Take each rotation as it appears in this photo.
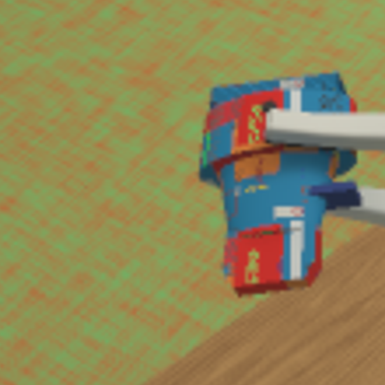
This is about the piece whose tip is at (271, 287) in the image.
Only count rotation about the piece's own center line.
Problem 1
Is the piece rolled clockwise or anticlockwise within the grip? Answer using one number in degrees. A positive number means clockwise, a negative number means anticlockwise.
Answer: -21
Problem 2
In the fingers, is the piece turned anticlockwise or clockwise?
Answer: anticlockwise
